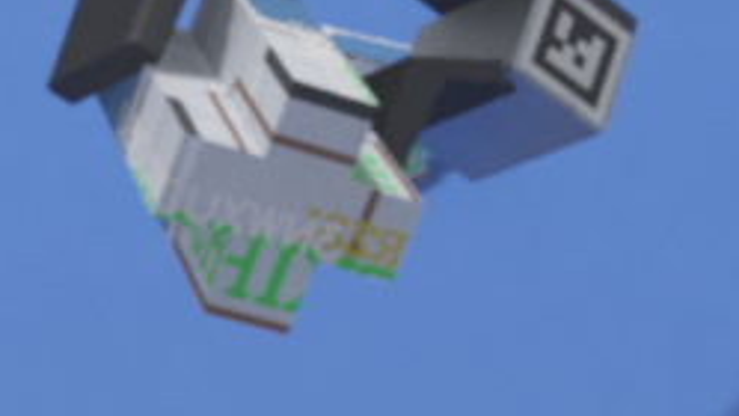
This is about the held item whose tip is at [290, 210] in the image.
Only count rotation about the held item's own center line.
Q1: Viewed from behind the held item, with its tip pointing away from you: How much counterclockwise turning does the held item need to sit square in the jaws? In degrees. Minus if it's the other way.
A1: 17.4

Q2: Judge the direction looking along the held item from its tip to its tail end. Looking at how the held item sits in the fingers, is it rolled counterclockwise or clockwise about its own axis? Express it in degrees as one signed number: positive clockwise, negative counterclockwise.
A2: -17.4

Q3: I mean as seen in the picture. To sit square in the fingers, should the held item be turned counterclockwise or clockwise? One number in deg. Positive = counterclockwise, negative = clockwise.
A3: -17.4

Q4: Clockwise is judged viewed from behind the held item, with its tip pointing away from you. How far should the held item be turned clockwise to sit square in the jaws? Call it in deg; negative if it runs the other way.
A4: -17.4
